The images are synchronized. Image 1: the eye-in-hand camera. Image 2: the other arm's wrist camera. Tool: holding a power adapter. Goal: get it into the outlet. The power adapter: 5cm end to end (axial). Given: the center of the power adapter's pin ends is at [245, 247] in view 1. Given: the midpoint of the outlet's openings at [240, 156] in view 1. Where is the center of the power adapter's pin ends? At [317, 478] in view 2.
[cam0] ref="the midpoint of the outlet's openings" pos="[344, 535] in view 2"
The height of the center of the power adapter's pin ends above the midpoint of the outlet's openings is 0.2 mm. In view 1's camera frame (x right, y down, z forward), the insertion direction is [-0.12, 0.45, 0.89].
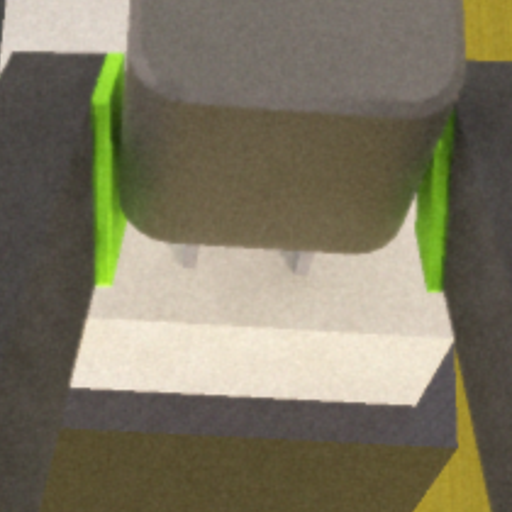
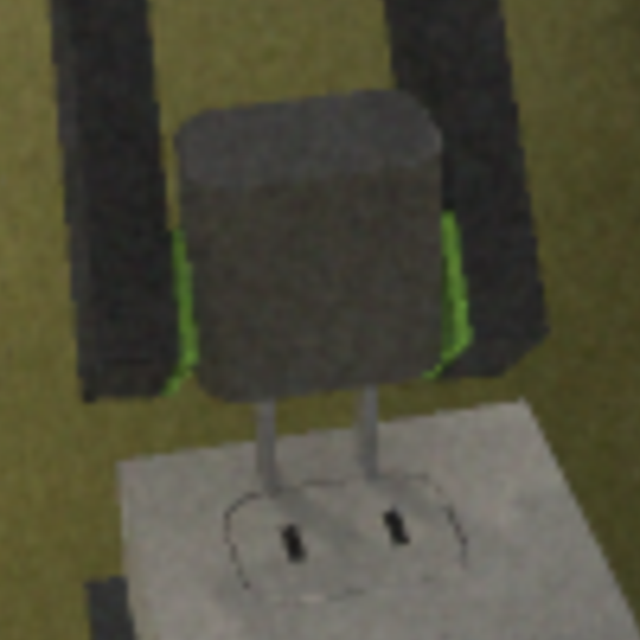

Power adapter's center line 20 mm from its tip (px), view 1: [264, 168]
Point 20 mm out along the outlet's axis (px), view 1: [258, 70]
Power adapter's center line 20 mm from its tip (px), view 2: [313, 346]
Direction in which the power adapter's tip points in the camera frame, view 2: [0.05, 0.87, 0.48]
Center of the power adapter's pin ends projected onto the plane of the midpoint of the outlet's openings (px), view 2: [317, 478]
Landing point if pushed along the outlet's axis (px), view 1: [245, 248]
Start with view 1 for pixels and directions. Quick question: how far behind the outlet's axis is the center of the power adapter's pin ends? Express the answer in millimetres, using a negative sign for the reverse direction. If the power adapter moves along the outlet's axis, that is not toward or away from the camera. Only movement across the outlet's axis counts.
-11.5
